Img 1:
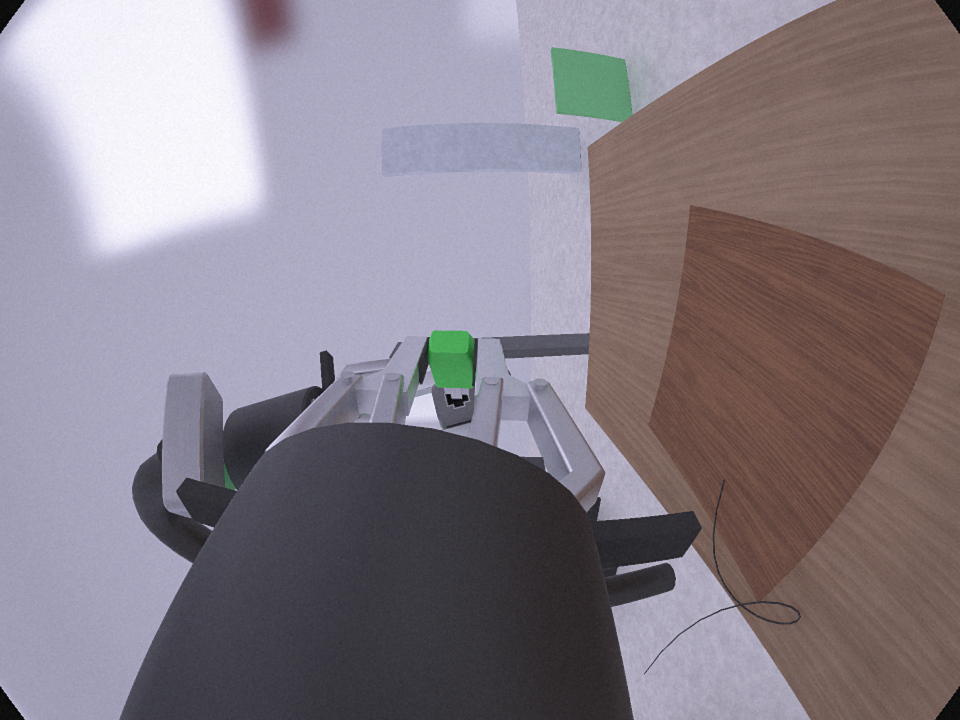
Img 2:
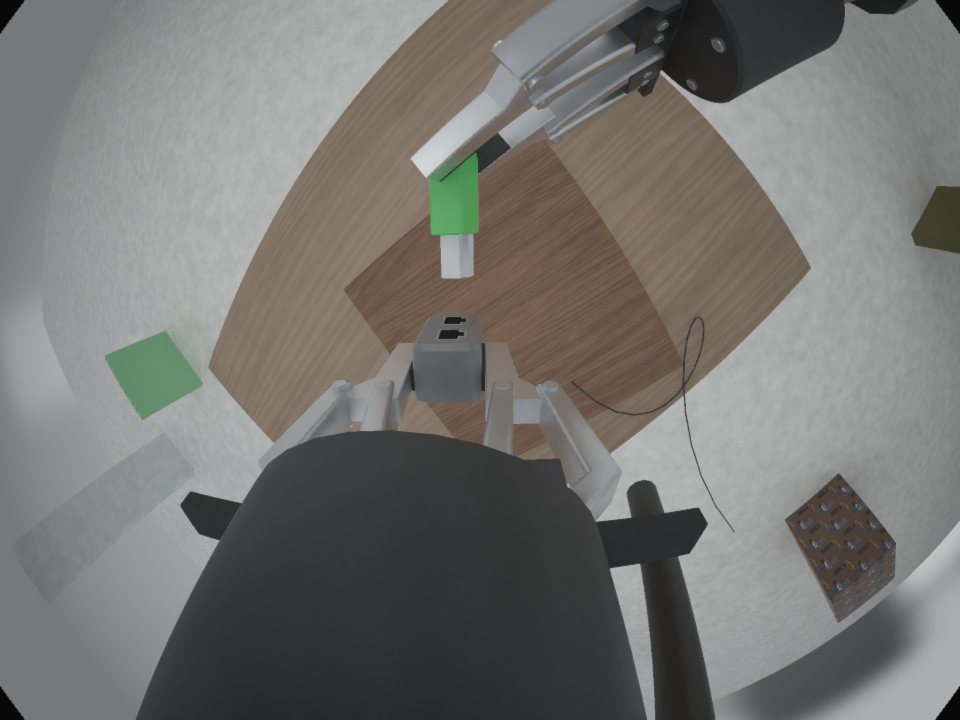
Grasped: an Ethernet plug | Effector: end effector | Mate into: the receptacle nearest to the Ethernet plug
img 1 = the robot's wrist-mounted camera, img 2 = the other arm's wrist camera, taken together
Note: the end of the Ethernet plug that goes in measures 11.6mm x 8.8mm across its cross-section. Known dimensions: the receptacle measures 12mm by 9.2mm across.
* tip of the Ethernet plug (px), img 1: (457, 388)
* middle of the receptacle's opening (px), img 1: (457, 397)
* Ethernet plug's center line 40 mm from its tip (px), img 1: (451, 351)
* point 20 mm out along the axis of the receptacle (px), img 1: (455, 383)
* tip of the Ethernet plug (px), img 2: (456, 276)
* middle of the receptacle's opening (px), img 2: (448, 334)
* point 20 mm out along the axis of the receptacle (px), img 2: (447, 280)
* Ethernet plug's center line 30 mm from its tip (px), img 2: (454, 191)
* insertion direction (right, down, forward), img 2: [0.00, 0.94, 0.35]
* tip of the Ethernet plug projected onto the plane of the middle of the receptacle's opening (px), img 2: (457, 333)
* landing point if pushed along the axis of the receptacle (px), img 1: (459, 402)
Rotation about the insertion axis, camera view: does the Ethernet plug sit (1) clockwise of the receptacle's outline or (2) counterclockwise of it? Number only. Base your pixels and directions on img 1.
1
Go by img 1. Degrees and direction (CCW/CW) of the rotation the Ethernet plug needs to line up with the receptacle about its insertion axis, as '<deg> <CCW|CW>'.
17 CCW
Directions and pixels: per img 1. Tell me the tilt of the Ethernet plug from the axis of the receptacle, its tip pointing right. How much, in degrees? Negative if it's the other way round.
1
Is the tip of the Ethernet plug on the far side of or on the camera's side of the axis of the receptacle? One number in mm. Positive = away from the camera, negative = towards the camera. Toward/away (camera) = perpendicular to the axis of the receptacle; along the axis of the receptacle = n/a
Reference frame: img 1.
-3.1
